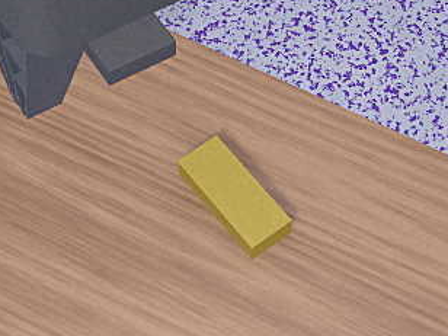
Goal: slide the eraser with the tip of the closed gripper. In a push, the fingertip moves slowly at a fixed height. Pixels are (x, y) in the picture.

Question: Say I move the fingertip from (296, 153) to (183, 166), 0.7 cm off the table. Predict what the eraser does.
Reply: It slides, and turns counterclockwise by about 40° (seen from above).

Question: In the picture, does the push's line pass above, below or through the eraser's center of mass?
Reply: Above it

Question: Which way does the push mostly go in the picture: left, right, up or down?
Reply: left
